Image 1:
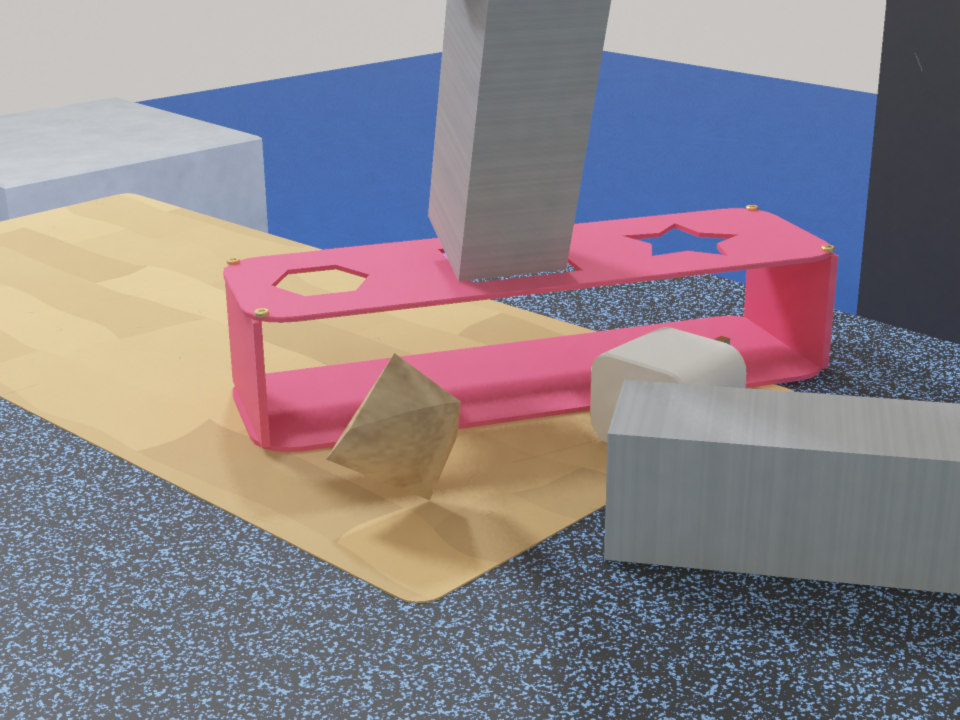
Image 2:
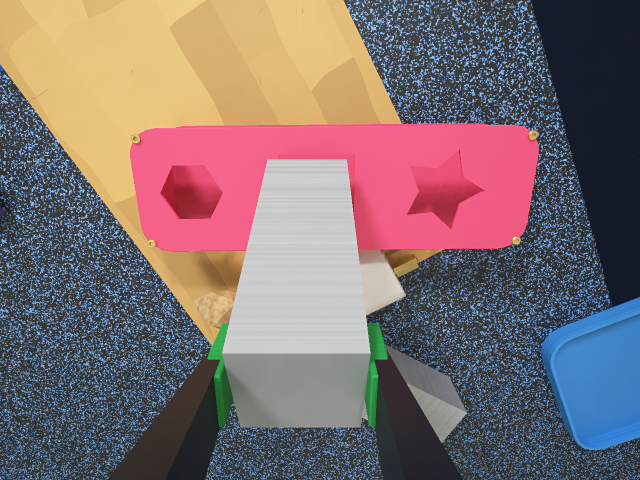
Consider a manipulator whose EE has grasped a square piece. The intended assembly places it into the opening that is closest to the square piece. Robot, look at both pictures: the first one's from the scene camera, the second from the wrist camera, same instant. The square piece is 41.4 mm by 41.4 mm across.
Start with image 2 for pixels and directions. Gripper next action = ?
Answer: Swing the square piece's tail end 20° toward the top of the picture, pivoting on its tip. Move the square piece 4.9 mm to the right. Then slide it straight in.
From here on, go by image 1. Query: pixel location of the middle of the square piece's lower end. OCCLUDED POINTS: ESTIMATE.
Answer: (496, 242)
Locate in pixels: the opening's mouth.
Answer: (508, 259)
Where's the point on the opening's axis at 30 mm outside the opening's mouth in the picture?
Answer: (508, 181)
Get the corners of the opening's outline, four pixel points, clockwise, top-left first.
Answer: (437, 249), (542, 238), (583, 270), (471, 282)
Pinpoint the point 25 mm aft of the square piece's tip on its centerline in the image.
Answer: (503, 186)
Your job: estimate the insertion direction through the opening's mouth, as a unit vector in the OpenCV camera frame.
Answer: [0.01, 0.93, 0.37]
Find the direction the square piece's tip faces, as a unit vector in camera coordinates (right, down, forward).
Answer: [-0.09, 0.76, 0.65]
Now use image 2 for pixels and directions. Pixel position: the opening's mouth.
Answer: (316, 192)
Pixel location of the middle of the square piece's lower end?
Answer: (307, 193)
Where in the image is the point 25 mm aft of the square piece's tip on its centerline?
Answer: (306, 219)
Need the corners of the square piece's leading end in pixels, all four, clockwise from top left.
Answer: (267, 159), (346, 159), (343, 224), (273, 224)
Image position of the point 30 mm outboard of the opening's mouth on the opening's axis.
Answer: (316, 203)
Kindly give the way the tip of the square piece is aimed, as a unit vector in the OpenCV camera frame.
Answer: [0.00, -0.62, 0.78]
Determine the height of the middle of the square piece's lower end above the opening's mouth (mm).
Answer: 7.2
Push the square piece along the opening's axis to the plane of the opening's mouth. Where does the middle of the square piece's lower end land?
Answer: (308, 191)
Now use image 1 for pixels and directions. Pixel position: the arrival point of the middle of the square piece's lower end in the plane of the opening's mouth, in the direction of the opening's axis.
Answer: (496, 260)
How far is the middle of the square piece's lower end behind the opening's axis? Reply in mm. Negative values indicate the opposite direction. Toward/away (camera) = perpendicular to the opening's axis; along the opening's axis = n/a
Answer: -1.3
